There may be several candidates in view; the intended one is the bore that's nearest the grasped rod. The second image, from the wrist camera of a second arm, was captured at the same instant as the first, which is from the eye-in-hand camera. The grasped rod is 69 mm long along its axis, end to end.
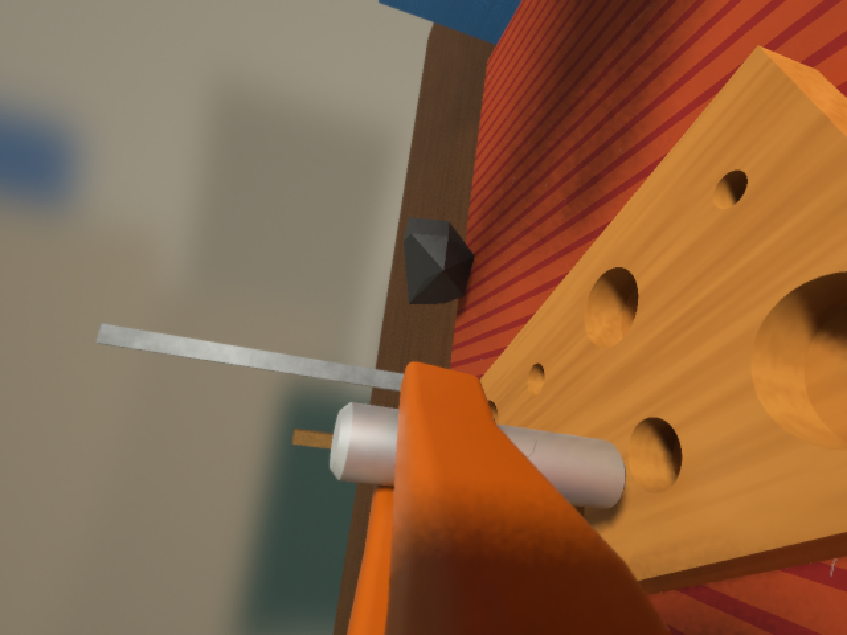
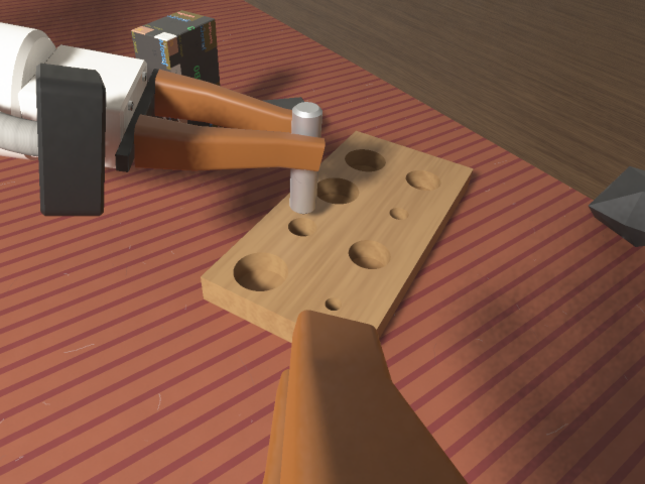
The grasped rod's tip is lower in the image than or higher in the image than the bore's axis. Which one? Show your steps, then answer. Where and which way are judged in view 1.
Tip at [609, 474], bore at [652, 454]
Gap along the axis ≈ 9.3 mm
Pushed straight in, it lands at [640, 478]
Its miss has a component of 25.9 px toward the bottom of the picture
Scale that way ≈ 4.11 px/mm
Offset = 25.9 / 4.11 = 6.3 mm
Answer: lower
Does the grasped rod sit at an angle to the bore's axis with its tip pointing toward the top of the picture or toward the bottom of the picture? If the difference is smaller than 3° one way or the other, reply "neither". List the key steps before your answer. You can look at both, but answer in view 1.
Tip at [609, 474]
50 mm back along its center line: [418, 449]
If it were straight, that would be at [418, 449]
The difference has a component of 0.0 px toward the top of the picture
At about 4.61 px/mm, that's 0.0 / 4.61 = 0.0 mm
Its tail end leans asin(0.0 / 50) = 0° that way
Answer: neither
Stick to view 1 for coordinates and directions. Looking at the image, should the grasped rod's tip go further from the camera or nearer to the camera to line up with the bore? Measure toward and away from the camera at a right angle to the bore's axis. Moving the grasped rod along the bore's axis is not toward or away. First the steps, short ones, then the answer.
View 1: tip at [609, 474], bore at [652, 454]
View 2: tip at [302, 207], bore at [302, 226]
Let g be the gap along the axis, d the offset away from view 1's camera, and s the offset downward in view 1
s ≈ 6.3 mm
In view 1 it looks 9.6 mm out along the axis: 0.75 g + 0.66 d - 0.02 s = 9.6
In view 2 it looks -0.5 mm across the axis (right is positive): 0.8 d - 0.6 s = -0.5
Solving: g = 9.4 mm, d = 4.1 mm
Answer: nearer
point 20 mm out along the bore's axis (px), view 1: [583, 444]
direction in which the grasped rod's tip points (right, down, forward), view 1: [0.95, 0.19, 0.24]
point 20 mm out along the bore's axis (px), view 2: [303, 201]
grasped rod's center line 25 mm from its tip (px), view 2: [304, 174]
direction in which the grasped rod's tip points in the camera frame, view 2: [-0.06, 0.75, 0.66]
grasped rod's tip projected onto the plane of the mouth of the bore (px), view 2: [302, 219]
